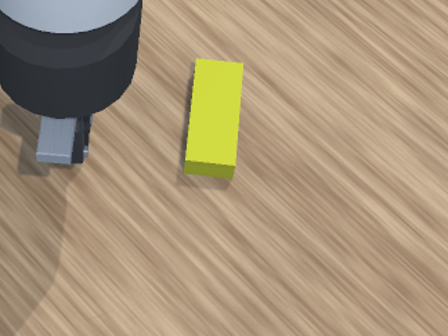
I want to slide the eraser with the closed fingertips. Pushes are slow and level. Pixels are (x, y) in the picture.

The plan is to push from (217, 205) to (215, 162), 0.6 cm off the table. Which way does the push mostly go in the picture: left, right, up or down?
up

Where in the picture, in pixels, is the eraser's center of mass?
(214, 117)

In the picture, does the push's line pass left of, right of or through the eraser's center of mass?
Through it

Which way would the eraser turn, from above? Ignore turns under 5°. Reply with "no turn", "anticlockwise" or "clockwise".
no turn
